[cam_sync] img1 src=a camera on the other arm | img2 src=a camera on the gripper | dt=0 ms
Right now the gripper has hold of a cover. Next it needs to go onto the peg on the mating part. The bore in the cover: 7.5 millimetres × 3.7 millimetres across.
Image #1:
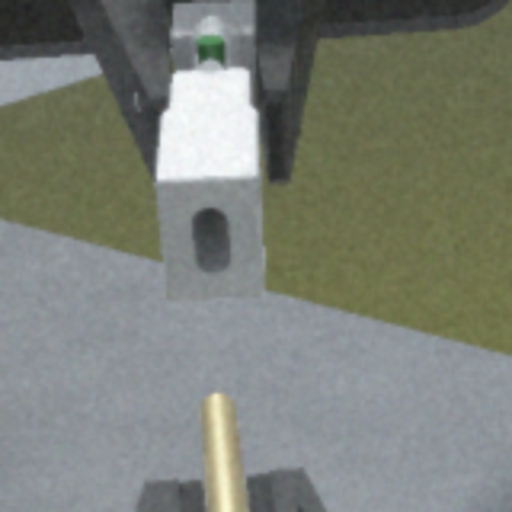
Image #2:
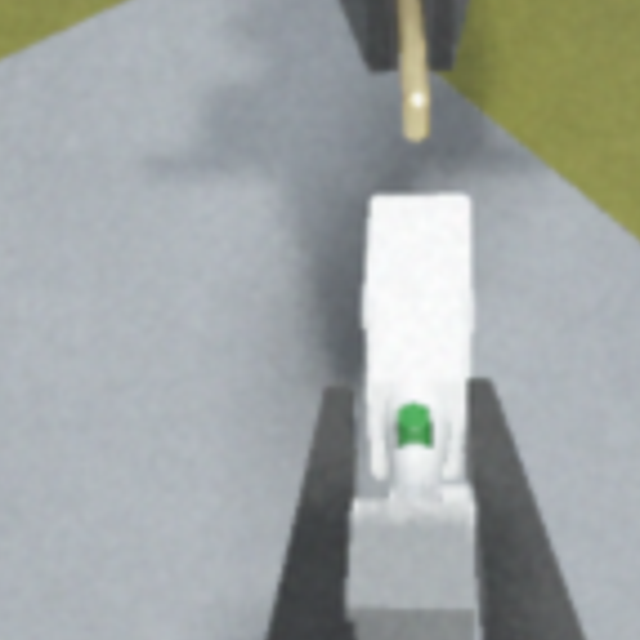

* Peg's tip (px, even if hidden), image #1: [219, 422]
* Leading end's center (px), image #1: [211, 241]
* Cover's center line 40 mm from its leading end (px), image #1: [216, 78]
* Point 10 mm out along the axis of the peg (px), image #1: [213, 362]
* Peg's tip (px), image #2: [417, 122]
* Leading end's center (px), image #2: [421, 246]
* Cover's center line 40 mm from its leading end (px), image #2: [414, 549]
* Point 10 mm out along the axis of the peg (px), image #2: [421, 172]
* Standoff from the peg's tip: 0.0272 m
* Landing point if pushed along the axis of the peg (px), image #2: [410, 98]
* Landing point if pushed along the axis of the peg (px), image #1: [226, 386]
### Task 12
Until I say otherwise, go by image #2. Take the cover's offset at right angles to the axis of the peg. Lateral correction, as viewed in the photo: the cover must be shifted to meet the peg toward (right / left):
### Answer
Right
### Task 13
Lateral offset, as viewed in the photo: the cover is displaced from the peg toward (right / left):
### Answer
Left
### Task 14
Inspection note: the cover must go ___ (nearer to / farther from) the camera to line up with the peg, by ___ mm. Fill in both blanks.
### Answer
Farther from, 3.7 mm
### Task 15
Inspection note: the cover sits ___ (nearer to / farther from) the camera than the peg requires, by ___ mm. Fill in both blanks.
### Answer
Nearer to, 3.7 mm
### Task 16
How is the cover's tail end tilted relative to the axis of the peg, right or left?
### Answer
Left
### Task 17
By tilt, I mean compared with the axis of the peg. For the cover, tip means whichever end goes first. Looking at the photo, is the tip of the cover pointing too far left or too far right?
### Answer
It's pointing too far right.
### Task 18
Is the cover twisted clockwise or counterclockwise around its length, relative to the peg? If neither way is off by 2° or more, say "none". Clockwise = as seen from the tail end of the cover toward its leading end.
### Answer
none
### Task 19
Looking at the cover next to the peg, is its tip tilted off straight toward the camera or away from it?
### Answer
Its tip is tilted off away from the camera.
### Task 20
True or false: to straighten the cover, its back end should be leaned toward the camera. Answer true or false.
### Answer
false
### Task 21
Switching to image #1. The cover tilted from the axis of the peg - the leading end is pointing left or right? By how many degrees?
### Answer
Left, 4°
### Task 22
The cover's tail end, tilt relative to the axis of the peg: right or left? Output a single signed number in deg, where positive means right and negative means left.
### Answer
+4
